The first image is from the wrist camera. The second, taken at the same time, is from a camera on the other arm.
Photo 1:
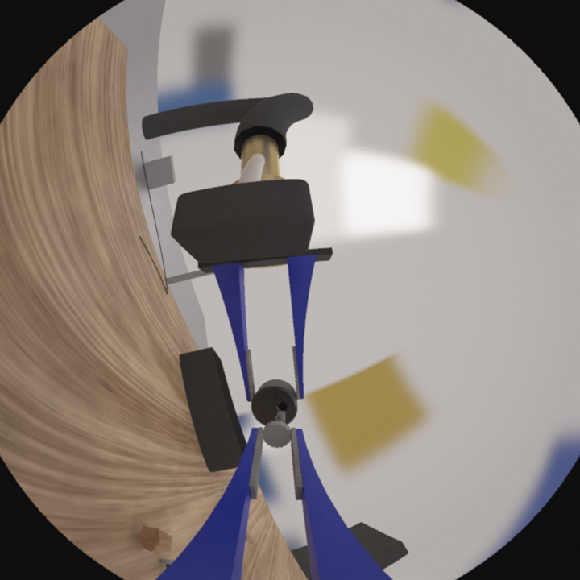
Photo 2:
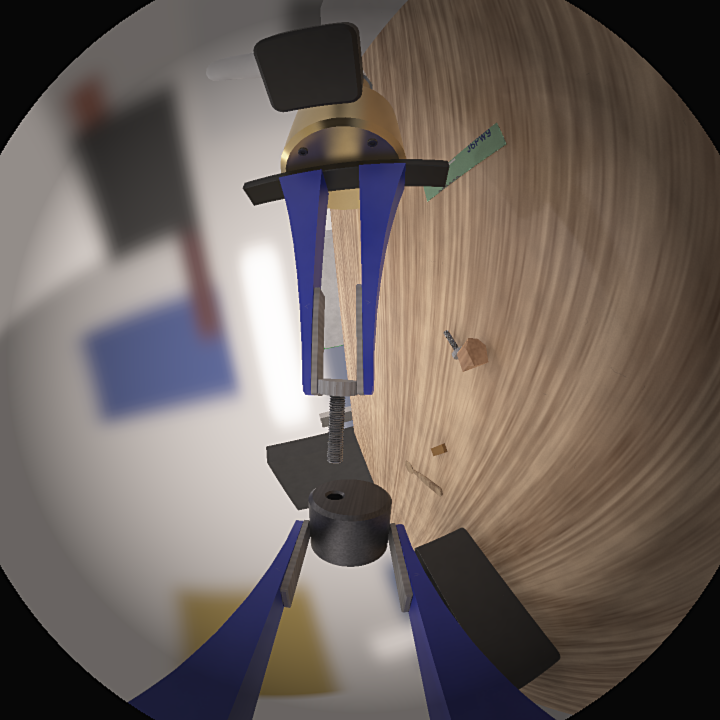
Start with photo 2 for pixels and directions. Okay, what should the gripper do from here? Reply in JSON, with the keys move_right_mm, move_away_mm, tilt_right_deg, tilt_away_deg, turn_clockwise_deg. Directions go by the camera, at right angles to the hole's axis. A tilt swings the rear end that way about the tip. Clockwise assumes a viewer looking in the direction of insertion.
{"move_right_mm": 0.1, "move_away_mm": 0.0, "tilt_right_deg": -1, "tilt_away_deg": 0, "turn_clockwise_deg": 0}
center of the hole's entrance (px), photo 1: (282, 407)
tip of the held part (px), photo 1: (281, 414)
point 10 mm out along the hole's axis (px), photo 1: (281, 412)
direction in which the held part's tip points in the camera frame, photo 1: [0.04, 0.22, 0.98]
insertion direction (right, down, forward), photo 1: [0.02, 0.22, 0.98]
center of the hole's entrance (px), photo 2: (334, 495)
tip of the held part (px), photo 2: (335, 460)
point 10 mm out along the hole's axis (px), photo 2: (335, 472)
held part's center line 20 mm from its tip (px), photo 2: (337, 409)
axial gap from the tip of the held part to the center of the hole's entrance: 1.50 cm
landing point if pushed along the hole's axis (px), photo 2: (334, 495)
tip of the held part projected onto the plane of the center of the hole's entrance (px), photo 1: (282, 407)
